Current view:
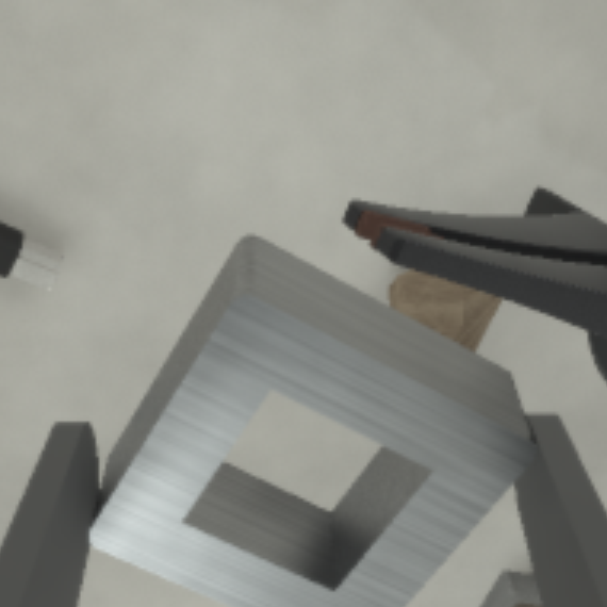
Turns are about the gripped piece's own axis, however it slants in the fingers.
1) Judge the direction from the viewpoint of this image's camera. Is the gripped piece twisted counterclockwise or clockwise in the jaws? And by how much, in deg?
clockwise, 32°
